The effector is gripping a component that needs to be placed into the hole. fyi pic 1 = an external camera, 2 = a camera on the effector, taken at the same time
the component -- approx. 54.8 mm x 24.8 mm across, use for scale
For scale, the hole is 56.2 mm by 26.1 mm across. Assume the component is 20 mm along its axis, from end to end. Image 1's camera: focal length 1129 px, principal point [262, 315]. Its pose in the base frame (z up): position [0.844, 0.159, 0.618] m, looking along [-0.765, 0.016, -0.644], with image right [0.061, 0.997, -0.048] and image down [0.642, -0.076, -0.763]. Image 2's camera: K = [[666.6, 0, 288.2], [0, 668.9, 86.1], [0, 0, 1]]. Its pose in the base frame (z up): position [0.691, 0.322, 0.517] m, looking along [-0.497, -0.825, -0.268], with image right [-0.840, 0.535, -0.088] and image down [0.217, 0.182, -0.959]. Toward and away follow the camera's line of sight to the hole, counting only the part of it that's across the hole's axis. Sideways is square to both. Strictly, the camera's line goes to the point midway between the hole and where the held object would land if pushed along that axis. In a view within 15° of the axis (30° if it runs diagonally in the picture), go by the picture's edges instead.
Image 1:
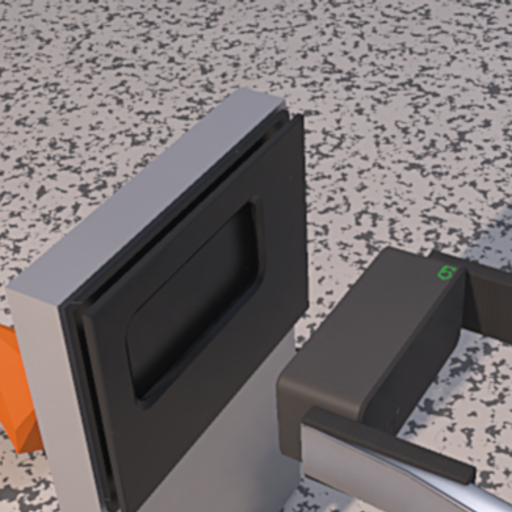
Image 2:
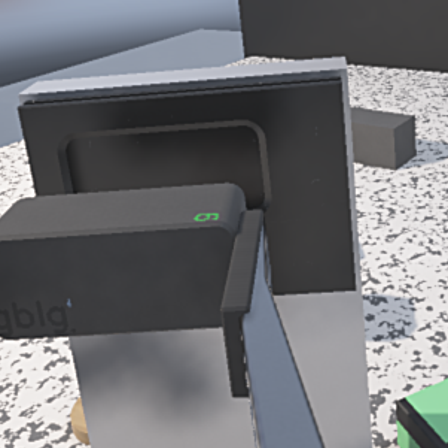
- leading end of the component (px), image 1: [335, 345]
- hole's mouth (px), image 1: [202, 299]
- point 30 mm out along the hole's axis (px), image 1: [310, 337]
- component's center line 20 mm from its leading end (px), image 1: [414, 372]
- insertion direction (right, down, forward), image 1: [-0.86, -0.30, 0.42]
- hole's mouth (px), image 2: [165, 175]
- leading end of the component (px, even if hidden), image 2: [133, 237]
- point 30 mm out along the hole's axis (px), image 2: [139, 224]
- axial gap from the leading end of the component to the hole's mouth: 36 mm
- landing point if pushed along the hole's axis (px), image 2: [165, 175]
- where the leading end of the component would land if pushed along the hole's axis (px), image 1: [202, 299]
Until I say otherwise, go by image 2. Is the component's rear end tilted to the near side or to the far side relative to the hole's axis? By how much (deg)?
near side, 0.3 deg
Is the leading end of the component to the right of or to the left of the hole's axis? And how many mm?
0 mm
